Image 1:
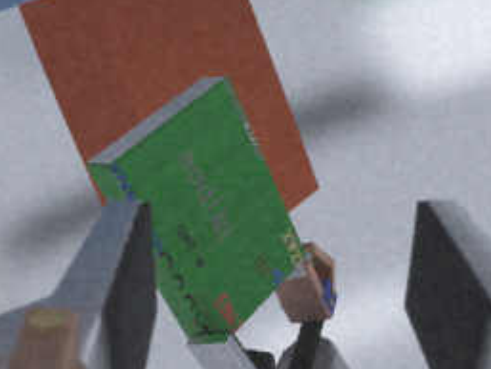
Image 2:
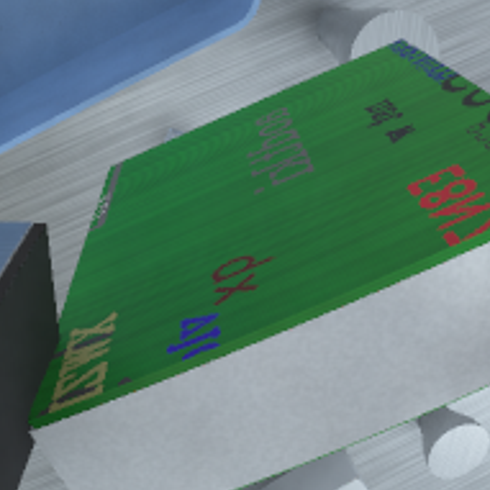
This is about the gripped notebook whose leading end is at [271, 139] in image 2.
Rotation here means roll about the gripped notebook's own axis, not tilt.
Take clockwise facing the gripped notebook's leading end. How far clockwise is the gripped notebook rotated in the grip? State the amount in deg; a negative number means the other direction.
23
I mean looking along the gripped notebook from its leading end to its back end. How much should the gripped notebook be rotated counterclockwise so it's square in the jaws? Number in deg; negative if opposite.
23
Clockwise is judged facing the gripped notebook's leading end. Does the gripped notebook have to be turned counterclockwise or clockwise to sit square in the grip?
counterclockwise
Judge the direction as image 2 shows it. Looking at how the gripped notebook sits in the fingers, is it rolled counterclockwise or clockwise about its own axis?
counterclockwise
